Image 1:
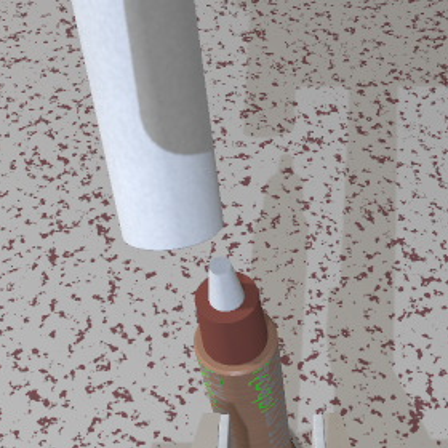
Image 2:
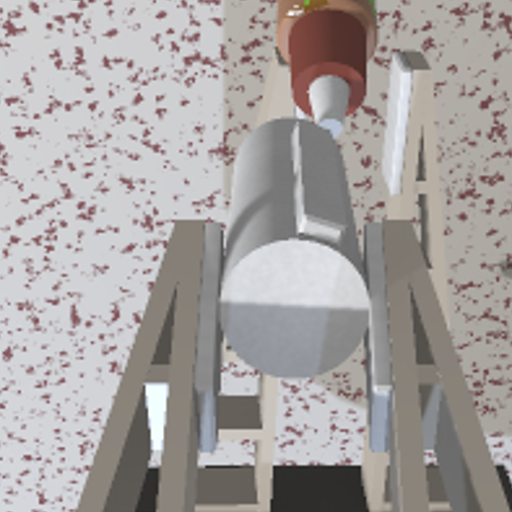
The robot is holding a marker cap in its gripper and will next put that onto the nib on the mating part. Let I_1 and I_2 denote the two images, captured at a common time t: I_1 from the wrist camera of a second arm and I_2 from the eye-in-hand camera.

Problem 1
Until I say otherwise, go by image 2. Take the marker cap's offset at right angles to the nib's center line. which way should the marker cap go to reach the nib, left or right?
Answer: right

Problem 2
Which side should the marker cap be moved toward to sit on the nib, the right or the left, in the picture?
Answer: right

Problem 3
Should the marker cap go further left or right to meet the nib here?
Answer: right

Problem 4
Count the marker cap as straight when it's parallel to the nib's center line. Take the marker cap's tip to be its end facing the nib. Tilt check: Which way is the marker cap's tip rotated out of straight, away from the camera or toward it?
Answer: The tip is rotated 26° away from the camera.
